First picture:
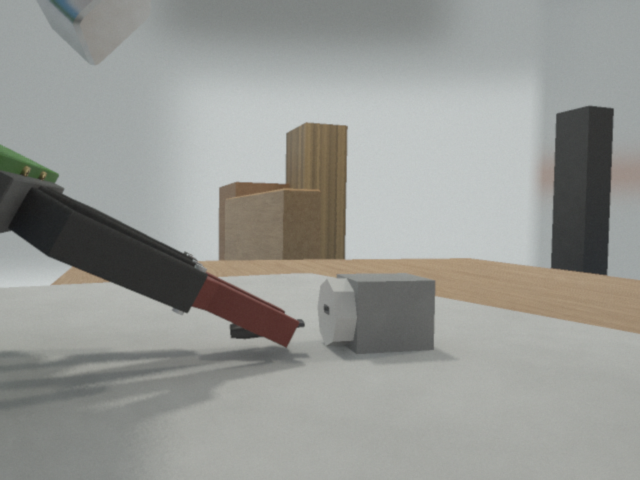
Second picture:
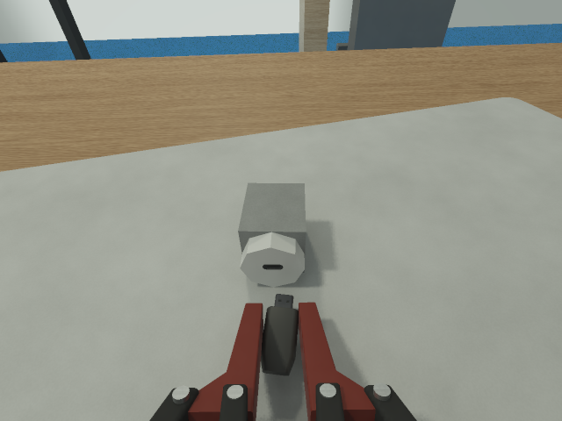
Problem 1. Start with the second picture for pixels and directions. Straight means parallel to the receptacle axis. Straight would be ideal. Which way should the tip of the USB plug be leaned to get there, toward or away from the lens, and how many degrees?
Away from the lens, 6°
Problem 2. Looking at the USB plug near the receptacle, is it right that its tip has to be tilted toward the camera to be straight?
No
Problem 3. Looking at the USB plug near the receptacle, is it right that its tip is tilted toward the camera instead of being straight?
Yes
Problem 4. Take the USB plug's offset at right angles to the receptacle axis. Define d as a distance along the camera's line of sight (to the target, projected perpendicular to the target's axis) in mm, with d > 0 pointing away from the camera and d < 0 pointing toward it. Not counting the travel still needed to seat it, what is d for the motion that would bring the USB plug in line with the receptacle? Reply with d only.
-4.2
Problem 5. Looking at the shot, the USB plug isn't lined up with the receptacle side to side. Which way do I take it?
Left
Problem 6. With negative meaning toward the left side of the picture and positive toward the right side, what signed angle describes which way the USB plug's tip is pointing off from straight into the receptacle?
+4°
